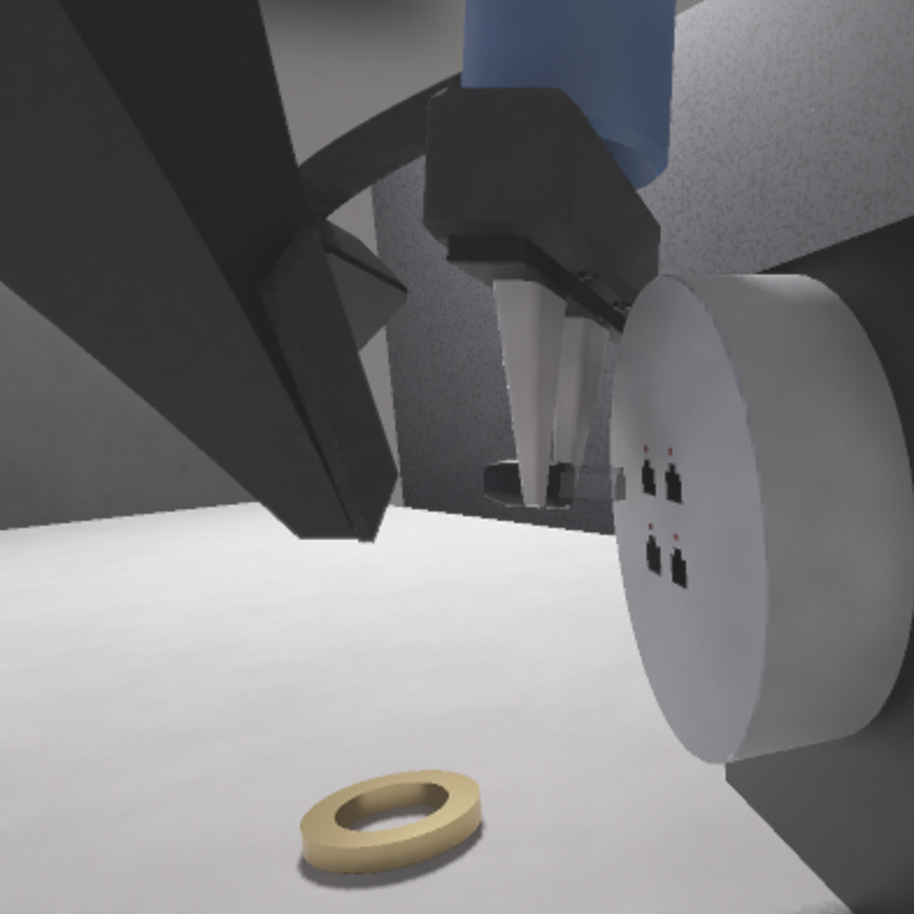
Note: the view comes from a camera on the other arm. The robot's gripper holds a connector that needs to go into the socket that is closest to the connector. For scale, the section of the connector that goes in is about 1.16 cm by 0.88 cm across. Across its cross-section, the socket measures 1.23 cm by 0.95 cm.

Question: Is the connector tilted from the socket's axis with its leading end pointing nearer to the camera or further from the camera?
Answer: nearer
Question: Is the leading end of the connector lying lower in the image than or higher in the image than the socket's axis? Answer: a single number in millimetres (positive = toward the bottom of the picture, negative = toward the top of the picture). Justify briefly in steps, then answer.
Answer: Leading end at (620, 488), socket at (648, 481)
Gap along the axis ≈ 7.6 mm
Pushed straight in, it lands at (648, 485)
Its miss has a component of 4.4 px toward the bottom of the picture
Scale that way ≈ 3.73 px/mm
Offset = 4.4 / 3.73 = 1.2 mm
=> 1.2
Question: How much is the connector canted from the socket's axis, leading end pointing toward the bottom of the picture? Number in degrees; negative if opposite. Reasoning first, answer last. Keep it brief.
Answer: Leading end at (620, 488)
30 mm back along its center line: (512, 482)
If it were straight, that would be at (505, 498)
The difference has a component of 15.9 px toward the top of the picture
At about 3.82 px/mm, that's 15.9 / 3.82 = 4.2 mm
Its tail end leans asin(4.2 / 30) = 8° that way, so its leading end points toward the bottom of the picture
=> 8
